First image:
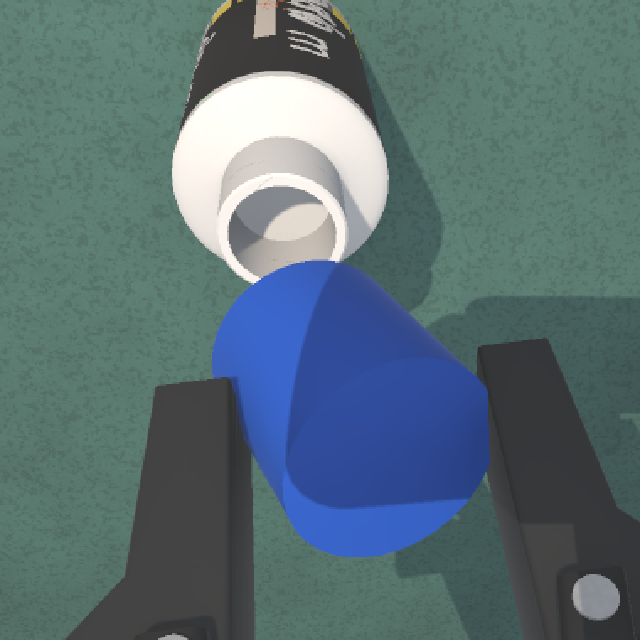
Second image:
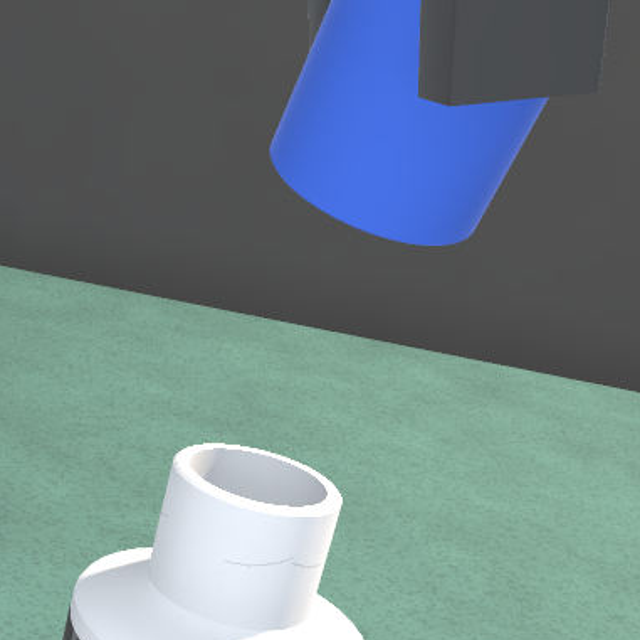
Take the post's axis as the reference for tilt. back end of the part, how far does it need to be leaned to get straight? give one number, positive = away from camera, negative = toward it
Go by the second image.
+17°
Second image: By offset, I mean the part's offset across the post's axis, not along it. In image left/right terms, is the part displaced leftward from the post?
No
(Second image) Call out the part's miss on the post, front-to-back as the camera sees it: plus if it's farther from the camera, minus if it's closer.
-2 mm
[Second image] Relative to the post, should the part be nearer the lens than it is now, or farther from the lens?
Farther
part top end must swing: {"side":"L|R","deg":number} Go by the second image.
{"side":"L","deg":10}
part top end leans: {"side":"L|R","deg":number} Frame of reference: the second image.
{"side":"R","deg":10}
